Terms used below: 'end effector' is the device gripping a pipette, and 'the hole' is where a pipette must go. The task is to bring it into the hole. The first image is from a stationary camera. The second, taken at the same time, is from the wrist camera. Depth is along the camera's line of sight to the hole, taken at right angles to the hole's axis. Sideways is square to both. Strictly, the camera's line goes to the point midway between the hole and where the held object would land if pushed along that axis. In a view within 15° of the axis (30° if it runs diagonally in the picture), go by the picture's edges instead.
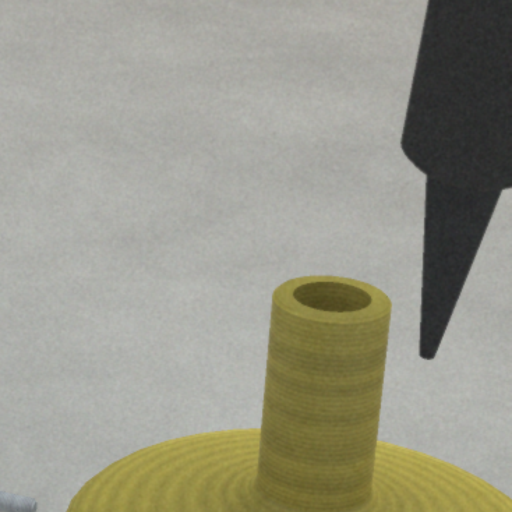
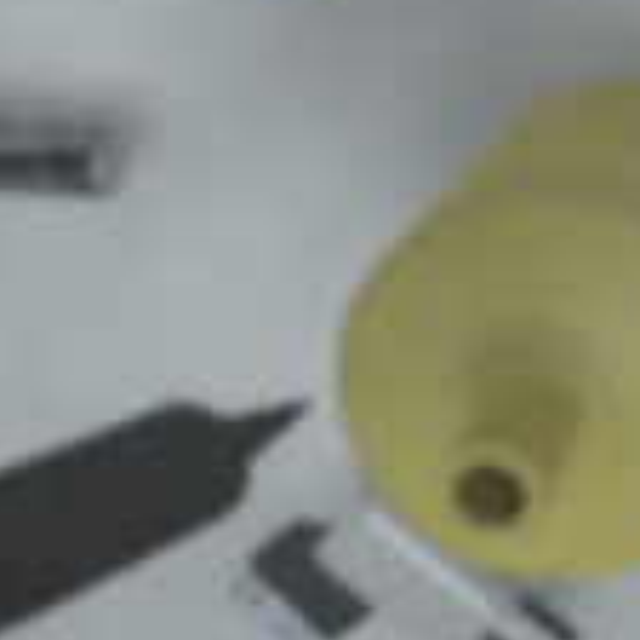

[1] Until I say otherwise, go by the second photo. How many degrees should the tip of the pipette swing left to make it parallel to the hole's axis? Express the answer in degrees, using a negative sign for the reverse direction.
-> 11
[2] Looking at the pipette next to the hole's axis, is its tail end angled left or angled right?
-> left
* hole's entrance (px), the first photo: (332, 296)
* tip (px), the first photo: (426, 355)
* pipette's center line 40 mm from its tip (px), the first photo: (495, 38)
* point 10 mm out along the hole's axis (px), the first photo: (339, 221)
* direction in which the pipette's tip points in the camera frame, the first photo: [-0.07, 0.83, 0.55]
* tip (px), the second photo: (306, 404)
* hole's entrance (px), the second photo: (489, 496)
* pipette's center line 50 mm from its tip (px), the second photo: (68, 519)
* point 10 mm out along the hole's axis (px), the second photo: (470, 530)
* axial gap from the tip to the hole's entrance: 3.5 mm
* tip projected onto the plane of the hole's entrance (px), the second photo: (315, 394)
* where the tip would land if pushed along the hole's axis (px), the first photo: (423, 383)
